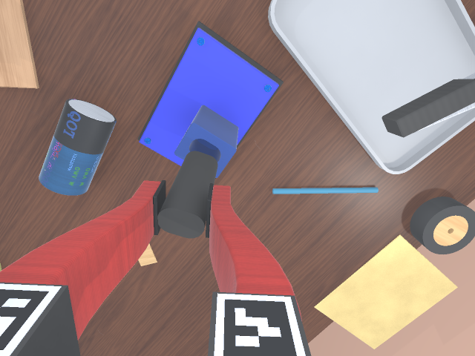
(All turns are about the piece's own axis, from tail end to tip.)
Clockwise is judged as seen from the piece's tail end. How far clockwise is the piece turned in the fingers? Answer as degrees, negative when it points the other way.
15
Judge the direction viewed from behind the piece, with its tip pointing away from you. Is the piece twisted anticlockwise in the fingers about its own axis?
No
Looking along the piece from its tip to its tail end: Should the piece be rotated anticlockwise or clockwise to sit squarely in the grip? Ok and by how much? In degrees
Clockwise, 15°
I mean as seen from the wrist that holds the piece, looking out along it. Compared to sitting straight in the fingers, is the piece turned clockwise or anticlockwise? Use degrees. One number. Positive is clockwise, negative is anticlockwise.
15
